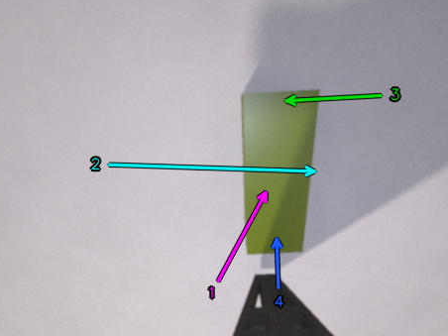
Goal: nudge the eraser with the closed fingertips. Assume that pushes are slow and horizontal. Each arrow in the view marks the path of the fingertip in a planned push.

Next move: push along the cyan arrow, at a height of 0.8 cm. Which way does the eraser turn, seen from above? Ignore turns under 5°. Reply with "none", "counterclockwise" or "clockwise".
clockwise
